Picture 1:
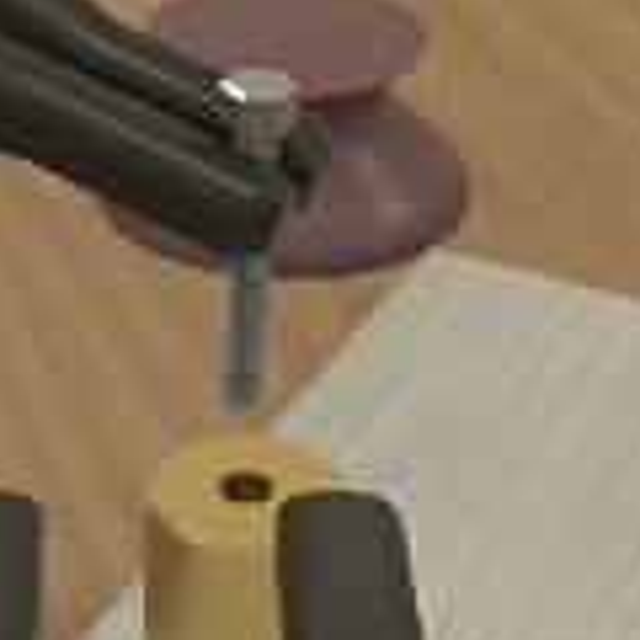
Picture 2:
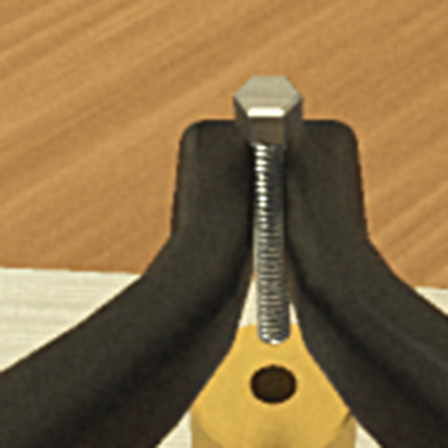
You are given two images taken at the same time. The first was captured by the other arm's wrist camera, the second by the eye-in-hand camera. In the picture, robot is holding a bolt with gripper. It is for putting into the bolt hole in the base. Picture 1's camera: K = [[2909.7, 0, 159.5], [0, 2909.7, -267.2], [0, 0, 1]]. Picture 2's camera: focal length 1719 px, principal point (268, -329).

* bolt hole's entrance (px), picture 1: (246, 488)
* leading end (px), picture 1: (240, 403)
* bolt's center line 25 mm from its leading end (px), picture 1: (259, 83)
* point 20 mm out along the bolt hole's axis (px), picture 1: (251, 240)
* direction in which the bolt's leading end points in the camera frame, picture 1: [-0.04, 0.94, 0.32]
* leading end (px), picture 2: (274, 332)
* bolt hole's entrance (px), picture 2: (273, 384)
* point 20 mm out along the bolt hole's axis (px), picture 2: (273, 209)
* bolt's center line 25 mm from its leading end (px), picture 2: (267, 93)
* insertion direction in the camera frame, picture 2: [0.00, 0.89, 0.45]
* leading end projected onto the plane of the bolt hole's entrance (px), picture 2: (274, 390)
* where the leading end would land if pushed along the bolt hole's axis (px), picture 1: (238, 486)

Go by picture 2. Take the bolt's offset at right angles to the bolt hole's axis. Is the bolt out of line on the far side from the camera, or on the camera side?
On the camera side, 0.6 mm.

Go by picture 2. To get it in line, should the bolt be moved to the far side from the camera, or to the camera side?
To the far side from the camera, 0.6 mm.

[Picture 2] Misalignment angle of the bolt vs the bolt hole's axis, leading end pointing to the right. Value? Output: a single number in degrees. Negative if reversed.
1.2
